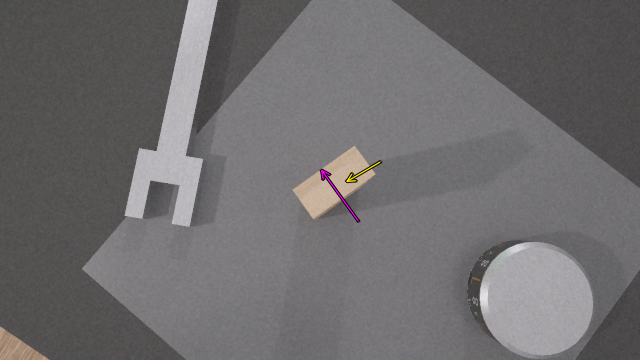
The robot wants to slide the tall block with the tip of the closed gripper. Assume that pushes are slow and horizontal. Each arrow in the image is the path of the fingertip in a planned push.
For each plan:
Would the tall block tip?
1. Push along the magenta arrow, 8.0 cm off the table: Yes
